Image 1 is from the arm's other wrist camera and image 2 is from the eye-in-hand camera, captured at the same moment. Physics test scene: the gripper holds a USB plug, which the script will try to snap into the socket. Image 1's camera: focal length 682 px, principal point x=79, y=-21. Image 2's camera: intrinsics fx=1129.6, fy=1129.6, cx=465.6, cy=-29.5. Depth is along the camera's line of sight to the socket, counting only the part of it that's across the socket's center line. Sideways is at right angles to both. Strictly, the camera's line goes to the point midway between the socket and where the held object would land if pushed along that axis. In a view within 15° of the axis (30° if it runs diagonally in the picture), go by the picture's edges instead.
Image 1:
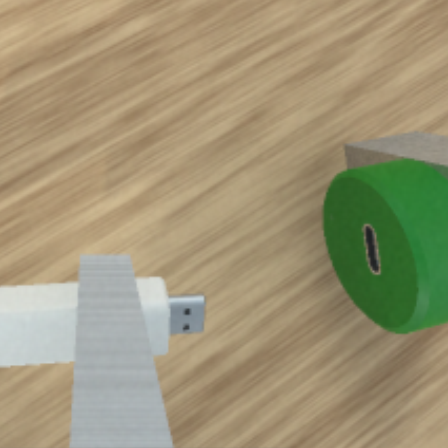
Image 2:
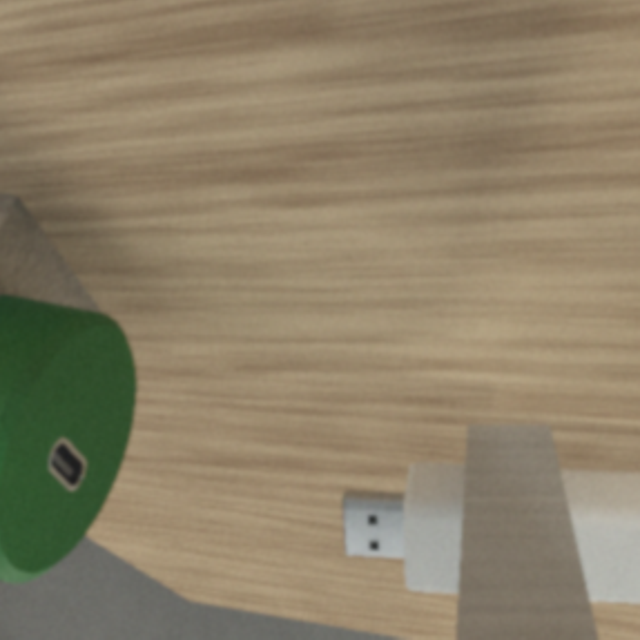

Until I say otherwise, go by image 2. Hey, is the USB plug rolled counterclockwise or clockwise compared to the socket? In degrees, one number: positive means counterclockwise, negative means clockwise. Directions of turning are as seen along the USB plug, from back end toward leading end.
-26
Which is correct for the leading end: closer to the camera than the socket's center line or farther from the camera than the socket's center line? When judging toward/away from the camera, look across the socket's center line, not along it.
closer
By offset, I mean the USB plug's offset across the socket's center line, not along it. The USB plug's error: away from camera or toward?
Toward the camera.
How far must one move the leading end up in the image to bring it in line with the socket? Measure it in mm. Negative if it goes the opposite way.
-1
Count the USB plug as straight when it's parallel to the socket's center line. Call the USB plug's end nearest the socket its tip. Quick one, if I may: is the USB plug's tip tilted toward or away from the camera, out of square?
Toward
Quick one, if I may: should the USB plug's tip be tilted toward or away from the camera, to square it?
Away
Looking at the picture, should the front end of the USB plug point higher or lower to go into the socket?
higher
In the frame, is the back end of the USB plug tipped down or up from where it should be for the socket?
up
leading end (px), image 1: x=203, y=312
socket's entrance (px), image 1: x=372, y=249
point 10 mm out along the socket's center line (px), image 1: x=327, y=259
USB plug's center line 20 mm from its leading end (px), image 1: x=93, y=320
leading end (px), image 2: x=345, y=522
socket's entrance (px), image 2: x=67, y=464
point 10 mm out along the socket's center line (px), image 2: x=140, y=482
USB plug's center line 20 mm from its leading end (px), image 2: x=527, y=531
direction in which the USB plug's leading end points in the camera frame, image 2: [-1.00, -0.01, 0.07]
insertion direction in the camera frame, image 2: [-0.96, -0.10, 0.26]
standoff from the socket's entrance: 37 mm
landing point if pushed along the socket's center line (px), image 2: x=53, y=452
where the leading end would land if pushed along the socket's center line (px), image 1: x=375, y=271
